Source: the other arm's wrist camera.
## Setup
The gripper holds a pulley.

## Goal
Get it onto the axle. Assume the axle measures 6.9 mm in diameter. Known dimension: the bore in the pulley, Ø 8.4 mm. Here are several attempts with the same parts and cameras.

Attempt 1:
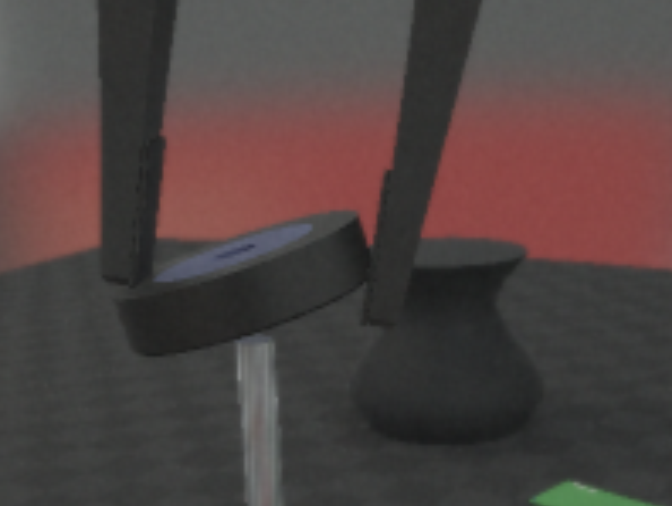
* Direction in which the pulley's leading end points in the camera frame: [0.34, 0.90, 0.28]

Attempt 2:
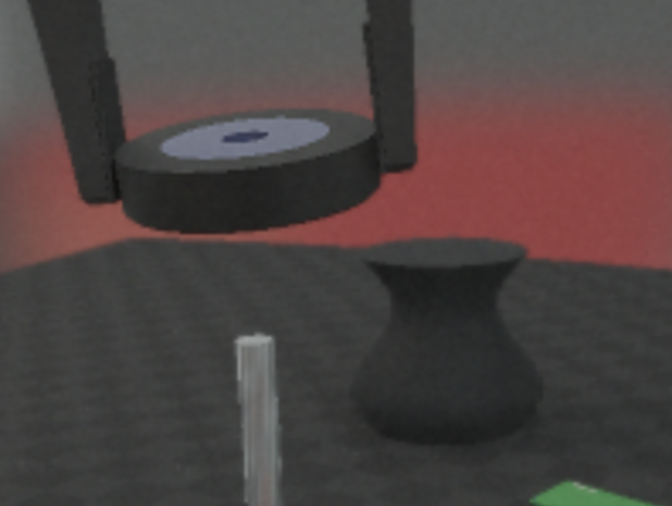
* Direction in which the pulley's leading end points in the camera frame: [0.15, 0.87, 0.48]

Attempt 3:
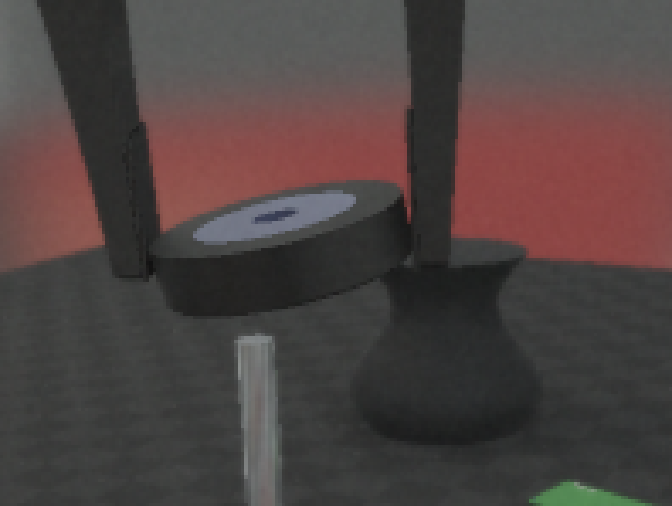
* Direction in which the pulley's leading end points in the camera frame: [0.26, 0.89, 0.38]

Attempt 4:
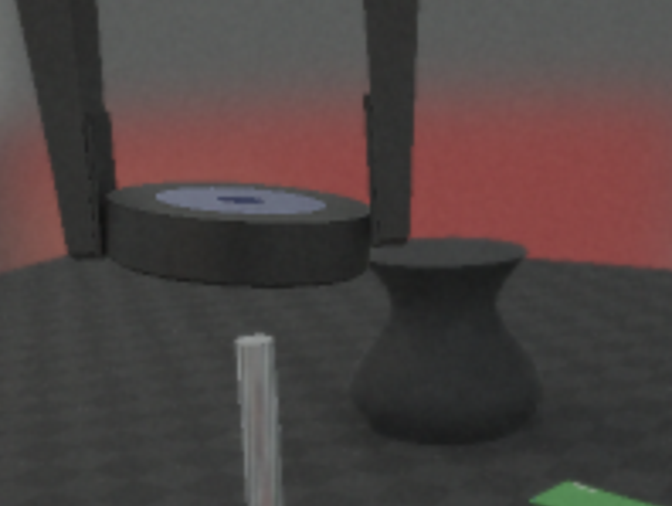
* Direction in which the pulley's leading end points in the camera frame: [-0.03, 0.93, 0.38]

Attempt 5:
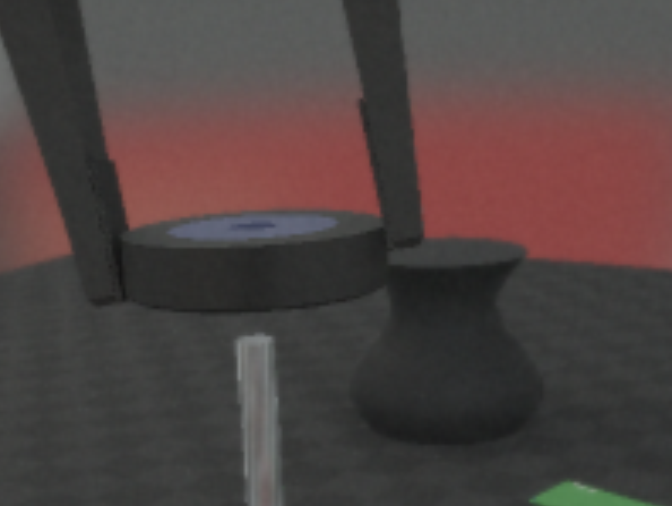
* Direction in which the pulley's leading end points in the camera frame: [0.08, 0.94, 0.33]
